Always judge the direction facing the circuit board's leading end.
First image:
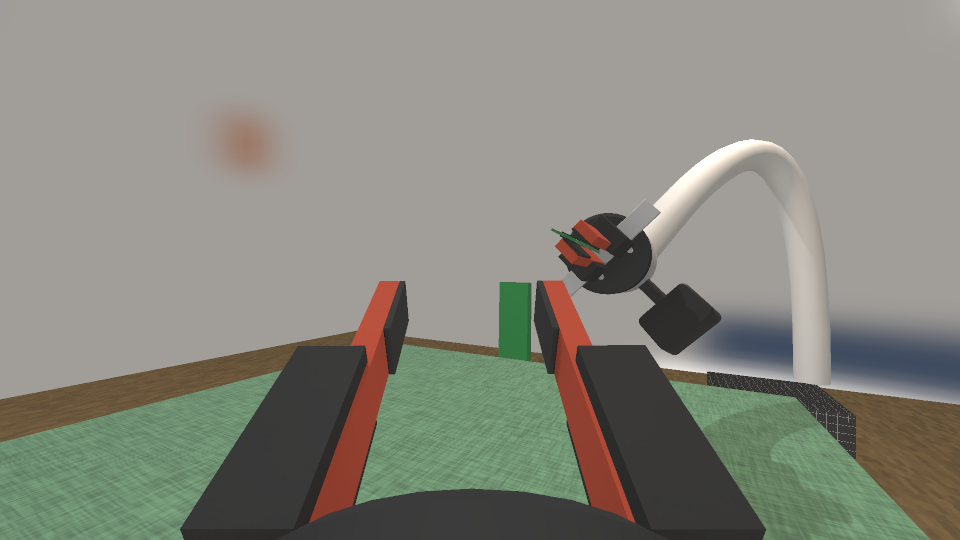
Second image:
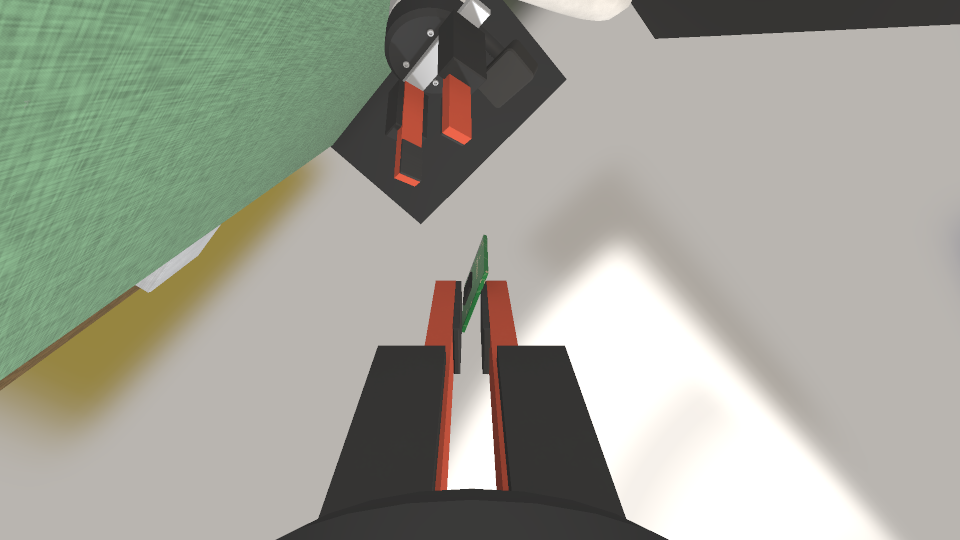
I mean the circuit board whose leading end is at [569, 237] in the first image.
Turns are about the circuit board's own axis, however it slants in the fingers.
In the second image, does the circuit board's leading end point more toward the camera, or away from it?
Away
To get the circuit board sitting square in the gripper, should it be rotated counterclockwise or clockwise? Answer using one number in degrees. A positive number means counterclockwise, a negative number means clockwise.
-19
